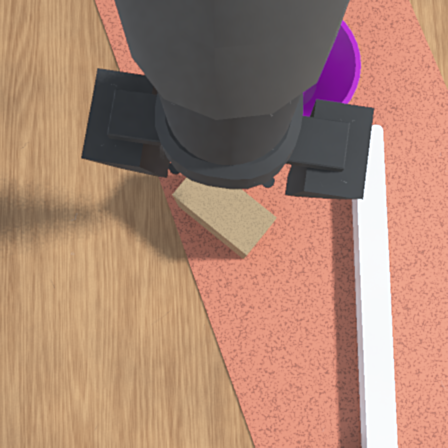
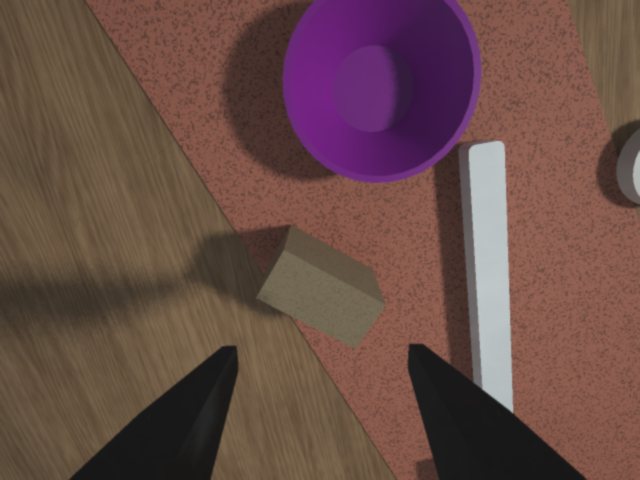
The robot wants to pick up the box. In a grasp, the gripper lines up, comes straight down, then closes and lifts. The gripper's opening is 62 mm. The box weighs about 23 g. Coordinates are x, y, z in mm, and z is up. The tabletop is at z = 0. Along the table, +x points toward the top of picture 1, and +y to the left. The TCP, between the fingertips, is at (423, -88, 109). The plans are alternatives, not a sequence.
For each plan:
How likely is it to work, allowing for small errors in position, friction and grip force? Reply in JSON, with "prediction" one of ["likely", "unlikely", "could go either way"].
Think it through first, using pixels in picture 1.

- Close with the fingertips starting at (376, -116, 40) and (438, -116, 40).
Open fingertips: (270, 271) and (269, 176)
Their height above the table: 40 mm
Way in: clear.
The fingers overlap it by 11 mm from their tips.
They meet a corner or a slope.
That's too steep for friction to hold.
Answer: {"prediction": "unlikely"}

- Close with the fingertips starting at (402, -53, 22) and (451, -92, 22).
Open fingertips: (174, 232) and (231, 162)
Their height above the table: 22 mm
Way in: clear.
The fingers overlap it by 29 mm from their tips.
Width at the pads: 30 mm
Once gripped, the pads press on it head-on.
Weight: about 23 g
Center of mass: (224, 211), 18 mm horizontally from the middle of where it's gripped
The pads can hold that.
Answer: {"prediction": "likely"}

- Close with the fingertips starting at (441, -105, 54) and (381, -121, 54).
Open fingertips: (253, 166) and (280, 261)
Their height above the table: 54 mm
Way in: clear.
Between the pads: nothing. They close 3 mm short of it.
Answer: {"prediction": "unlikely"}

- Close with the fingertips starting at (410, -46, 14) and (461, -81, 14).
Open fingertips: (165, 222) and (216, 150)
Their height above the table: 14 mm
Way in: clear.
The fingers overlap it by 36 mm from their tips.
Width at the pads: 30 mm
Once gripped, the pads press on it head-on.
Weight: about 23 g
Center of mass: (224, 211), 29 mm horizontally from the middle of where it's gripped
The pads can hold that.
Answer: {"prediction": "likely"}

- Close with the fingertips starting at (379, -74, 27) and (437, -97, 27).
Open fingertips: (205, 266) and (240, 180)
Their height above the table: 27 mm
Way in: clear.
The fingers overlap it by 24 mm from their tips.
Width at the pads: 35 mm
Once gripped, the pads press on it head-on.
Weight: about 23 g
Center of mass: (224, 211), 2 mm horizontally from the middle of where it's gripped
The pads can hold that.
Answer: {"prediction": "likely"}

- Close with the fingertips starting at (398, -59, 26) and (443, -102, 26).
Open fingertips: (183, 237) and (246, 171)
Their height above the table: 26 mm
Way in: clear.
The fingers overlap it by 25 mm from their tips.
Width at the pads: 31 mm
Once gripped, the pads press on it head-on.
Weight: about 23 g
Center of mass: (224, 211), 8 mm horizontally from the middle of where it's gripped
The pads can hold that.
Answer: {"prediction": "likely"}
